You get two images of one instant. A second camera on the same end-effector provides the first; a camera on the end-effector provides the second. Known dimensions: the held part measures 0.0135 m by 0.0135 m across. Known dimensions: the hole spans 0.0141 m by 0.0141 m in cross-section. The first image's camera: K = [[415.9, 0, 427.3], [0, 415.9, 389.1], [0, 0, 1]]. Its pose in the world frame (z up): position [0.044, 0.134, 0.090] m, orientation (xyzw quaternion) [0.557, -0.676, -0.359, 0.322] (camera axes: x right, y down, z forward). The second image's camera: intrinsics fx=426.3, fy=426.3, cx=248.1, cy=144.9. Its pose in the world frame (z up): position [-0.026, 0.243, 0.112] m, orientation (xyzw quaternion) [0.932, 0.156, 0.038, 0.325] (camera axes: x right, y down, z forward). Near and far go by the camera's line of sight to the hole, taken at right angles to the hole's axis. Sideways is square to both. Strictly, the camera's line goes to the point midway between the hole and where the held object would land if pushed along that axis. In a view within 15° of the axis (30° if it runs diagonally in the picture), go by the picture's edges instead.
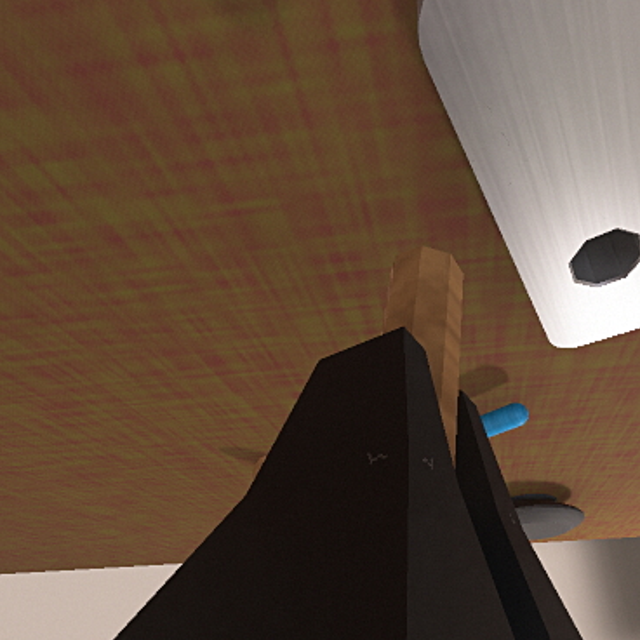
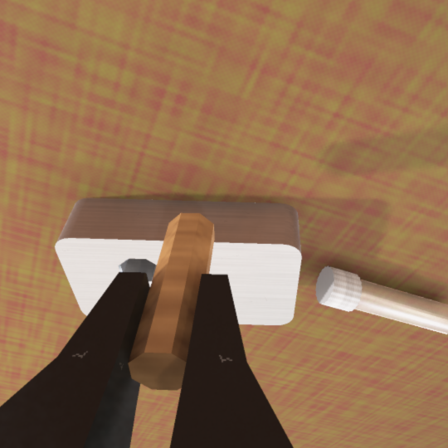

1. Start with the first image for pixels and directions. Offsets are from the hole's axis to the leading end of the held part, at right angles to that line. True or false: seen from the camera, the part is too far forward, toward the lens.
True
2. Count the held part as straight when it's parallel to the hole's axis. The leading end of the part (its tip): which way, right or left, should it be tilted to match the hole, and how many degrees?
Left, 7.2°
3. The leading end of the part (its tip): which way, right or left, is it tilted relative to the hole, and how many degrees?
Right, 7.2°
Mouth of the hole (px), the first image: (606, 260)
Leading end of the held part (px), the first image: (426, 274)
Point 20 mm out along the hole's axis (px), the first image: (634, 330)
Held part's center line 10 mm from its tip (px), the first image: (422, 314)
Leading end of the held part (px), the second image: (192, 230)
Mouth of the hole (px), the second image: (140, 271)
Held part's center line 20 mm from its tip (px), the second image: (180, 282)
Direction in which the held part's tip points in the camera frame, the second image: [0.04, -0.51, 0.86]
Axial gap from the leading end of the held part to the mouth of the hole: 8.0 mm
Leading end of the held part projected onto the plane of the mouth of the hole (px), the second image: (195, 211)
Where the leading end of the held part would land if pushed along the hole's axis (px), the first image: (425, 247)
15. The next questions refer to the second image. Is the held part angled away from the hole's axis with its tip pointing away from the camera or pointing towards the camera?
Away
